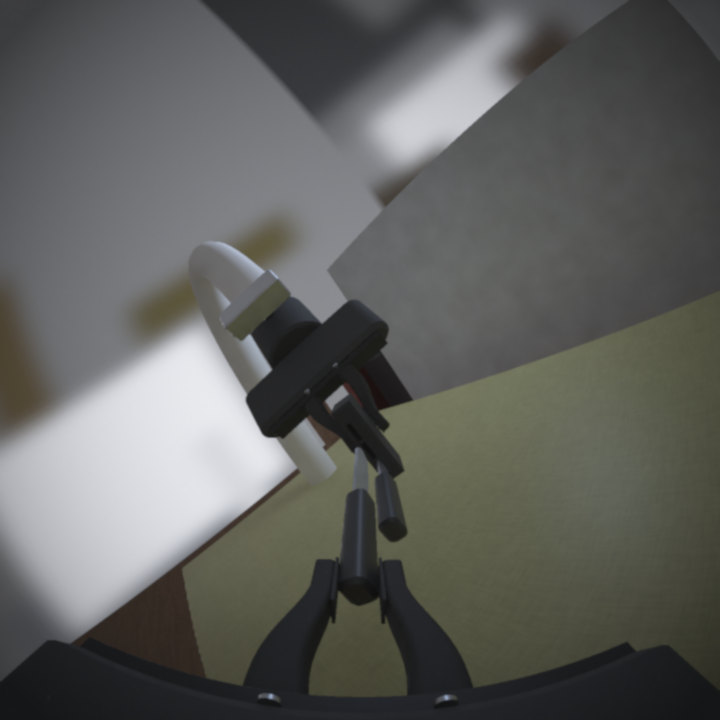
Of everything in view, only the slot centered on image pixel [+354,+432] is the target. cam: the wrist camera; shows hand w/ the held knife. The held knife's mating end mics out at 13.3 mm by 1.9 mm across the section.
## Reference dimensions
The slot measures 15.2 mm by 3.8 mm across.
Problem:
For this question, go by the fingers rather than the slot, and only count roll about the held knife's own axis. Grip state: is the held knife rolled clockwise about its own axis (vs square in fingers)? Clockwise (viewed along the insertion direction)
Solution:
no

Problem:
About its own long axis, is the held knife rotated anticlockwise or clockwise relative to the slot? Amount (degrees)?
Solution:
8 degrees clockwise

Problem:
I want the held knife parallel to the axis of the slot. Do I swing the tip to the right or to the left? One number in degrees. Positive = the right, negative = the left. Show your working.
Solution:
Tip at (361, 451)
50 mm back along its center line: (360, 487)
If it were straight, that would be at (361, 479)
The difference has a component of 0.3 px to the left
At about 1.88 px/mm, that's 0.3 / 1.88 = 0.2 mm
Its rear end leans asin(0.2 / 50) = 0° that way
So: 0

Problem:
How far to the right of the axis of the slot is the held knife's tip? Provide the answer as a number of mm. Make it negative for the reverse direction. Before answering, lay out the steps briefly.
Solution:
Tip at (361, 451), slot at (354, 432)
Gap along the axis ≈ 21.8 mm
Pushed straight in, it lands at (361, 441)
Its miss has a component of 8.1 px to the right
Scale that way ≈ 1.38 px/mm
Offset = 8.1 / 1.38 = 5.9 mm
So: 5.9

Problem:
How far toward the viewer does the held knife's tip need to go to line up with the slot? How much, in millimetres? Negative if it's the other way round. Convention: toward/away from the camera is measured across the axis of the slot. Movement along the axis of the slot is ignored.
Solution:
6.9

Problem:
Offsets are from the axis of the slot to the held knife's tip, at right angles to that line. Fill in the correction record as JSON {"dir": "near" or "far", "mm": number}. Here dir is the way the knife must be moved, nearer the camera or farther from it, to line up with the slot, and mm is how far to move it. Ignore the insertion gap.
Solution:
{"dir": "near", "mm": 6.9}

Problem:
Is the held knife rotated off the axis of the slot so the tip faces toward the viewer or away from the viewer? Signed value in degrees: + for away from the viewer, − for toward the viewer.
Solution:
-6

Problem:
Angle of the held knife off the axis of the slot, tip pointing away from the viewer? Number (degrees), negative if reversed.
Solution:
-6

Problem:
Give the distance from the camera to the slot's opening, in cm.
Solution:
25.5 cm

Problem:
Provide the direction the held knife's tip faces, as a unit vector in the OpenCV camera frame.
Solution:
[0.00, -0.16, 0.99]

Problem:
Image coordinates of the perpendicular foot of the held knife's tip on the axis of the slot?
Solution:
(353, 440)
